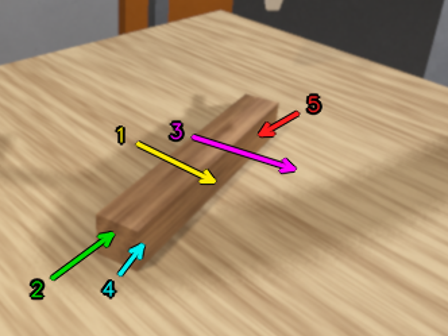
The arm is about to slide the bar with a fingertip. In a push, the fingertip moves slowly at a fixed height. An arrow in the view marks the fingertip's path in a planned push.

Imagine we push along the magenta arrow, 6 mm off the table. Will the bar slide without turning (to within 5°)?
No.
